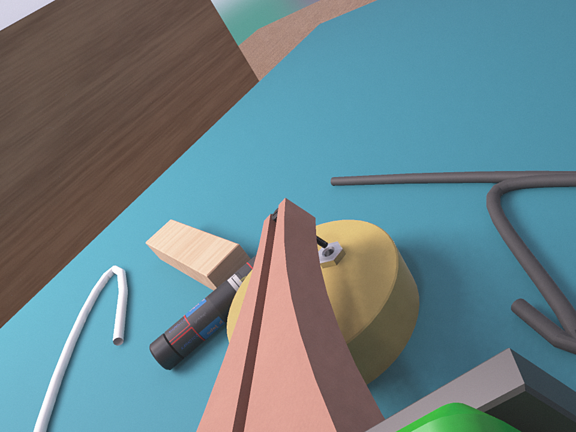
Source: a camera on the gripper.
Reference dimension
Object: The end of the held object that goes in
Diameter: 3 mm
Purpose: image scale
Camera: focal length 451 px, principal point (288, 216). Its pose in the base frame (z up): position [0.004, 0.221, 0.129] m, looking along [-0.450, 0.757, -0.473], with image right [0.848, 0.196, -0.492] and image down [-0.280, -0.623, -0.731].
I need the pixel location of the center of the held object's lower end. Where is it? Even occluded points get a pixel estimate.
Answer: (326, 245)
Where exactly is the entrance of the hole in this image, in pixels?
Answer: (328, 251)
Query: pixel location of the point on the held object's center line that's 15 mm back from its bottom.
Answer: (296, 226)
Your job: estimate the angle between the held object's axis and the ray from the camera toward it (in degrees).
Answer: 66 deg
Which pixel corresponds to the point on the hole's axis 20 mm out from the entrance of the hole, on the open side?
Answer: (304, 215)
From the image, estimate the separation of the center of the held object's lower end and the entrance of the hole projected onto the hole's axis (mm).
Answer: 2 mm
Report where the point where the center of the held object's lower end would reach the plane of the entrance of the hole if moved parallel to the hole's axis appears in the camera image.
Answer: (327, 248)
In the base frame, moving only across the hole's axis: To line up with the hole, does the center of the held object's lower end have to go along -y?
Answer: yes
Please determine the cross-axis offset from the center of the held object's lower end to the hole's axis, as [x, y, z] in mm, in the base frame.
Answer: [0.5, -2.1, 0.0]
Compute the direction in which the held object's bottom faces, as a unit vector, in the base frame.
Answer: [0.39, 0.07, -0.92]
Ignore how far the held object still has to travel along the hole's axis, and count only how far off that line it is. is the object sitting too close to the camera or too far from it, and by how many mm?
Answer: too far from the camera, 2 mm
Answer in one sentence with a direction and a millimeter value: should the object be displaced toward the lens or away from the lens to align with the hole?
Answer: It should be displaced 2 mm toward the lens.
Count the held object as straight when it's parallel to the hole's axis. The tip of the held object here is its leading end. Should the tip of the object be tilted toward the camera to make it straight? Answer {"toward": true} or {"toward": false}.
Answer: {"toward": false}
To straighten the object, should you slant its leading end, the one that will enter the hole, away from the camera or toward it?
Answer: away
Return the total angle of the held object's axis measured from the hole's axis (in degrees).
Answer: 23 deg
